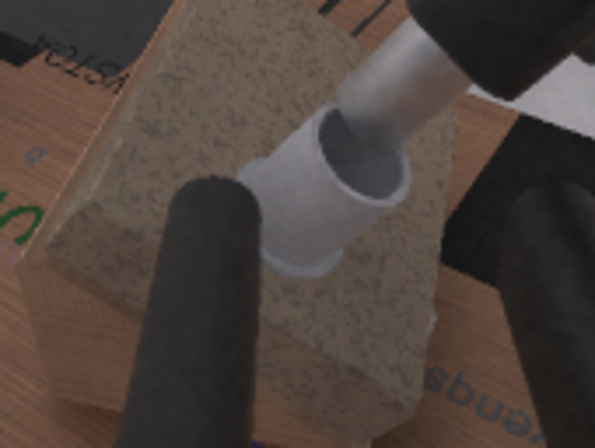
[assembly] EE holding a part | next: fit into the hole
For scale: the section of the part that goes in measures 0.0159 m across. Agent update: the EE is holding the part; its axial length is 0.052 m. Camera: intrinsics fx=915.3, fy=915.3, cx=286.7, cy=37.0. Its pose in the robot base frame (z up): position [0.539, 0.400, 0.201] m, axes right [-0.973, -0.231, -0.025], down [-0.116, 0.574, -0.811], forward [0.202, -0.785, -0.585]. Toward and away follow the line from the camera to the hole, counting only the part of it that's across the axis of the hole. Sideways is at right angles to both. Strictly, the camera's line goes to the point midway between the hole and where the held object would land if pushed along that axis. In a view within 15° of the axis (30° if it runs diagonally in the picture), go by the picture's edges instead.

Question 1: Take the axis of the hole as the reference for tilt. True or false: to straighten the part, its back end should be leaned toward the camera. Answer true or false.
true

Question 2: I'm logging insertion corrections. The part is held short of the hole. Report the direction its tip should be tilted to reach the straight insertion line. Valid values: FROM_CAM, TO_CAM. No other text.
FROM_CAM

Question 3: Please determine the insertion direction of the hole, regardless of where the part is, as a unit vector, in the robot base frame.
[0.58, 0.00, -0.81]

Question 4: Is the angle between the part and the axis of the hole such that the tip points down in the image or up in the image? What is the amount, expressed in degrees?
0 degrees

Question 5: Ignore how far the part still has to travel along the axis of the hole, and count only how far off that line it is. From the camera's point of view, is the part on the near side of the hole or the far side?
The far side.

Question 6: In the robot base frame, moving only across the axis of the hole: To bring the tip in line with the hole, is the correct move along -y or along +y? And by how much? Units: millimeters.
+y, 8.3 mm

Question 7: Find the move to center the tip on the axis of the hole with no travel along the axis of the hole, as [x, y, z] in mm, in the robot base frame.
[-0.7, 8.3, -0.5]
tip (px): [368, 117]
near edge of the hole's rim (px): [338, 174]
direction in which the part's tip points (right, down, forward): [-0.59, 0.63, 0.51]

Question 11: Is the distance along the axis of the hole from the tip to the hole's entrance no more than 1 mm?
yes
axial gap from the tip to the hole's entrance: 0.9 mm
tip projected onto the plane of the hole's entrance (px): [366, 119]
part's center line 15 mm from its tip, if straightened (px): [420, 70]
